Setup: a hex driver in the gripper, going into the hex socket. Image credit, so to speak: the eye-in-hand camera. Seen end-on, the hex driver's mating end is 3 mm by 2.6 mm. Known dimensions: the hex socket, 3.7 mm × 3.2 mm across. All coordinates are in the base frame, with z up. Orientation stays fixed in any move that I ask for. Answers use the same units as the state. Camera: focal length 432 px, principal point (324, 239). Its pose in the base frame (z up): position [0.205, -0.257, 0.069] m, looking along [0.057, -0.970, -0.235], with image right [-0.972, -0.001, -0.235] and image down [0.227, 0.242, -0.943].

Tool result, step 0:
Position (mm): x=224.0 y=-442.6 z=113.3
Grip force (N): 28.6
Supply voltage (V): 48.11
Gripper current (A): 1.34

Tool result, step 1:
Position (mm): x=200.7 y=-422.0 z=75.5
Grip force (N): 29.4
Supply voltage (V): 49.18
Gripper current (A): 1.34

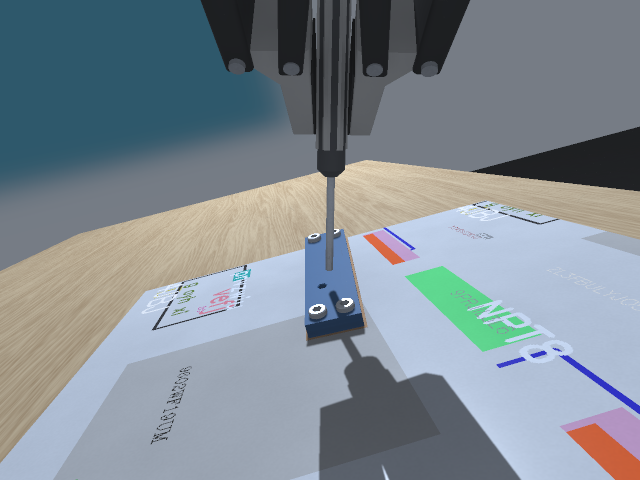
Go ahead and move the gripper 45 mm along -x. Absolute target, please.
x=155.7 y=-422.0 z=75.5
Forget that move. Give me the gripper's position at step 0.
x=224.0 y=-442.6 z=113.3
